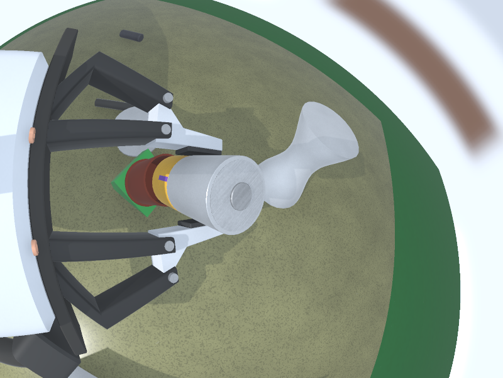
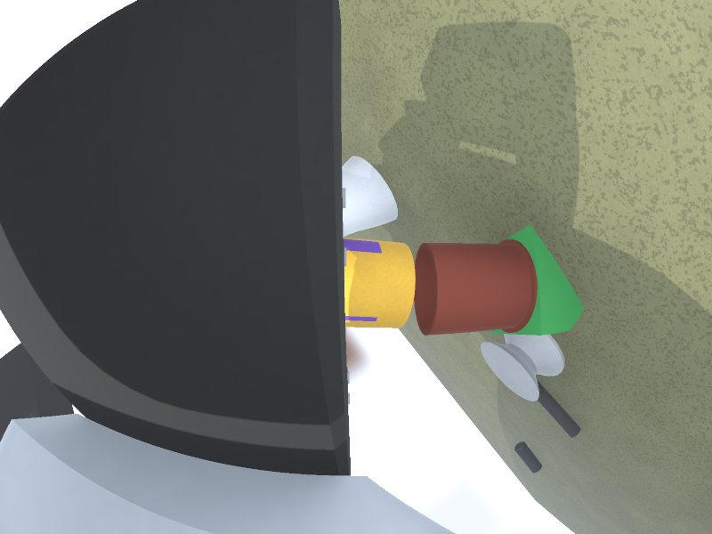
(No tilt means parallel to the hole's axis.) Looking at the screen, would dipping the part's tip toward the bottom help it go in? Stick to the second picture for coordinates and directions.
No
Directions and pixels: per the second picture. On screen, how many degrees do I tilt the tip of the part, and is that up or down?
3.9°, up
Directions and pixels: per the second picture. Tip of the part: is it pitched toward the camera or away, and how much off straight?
Away, 9.0°
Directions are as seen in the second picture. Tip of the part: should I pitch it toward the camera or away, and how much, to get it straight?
Toward, 9.0°
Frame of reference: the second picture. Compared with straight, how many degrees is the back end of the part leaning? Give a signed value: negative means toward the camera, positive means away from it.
-9.0°
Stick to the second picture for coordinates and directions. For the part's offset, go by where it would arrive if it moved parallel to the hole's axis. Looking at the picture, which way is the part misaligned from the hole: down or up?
Up
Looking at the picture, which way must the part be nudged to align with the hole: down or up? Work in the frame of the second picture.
Down
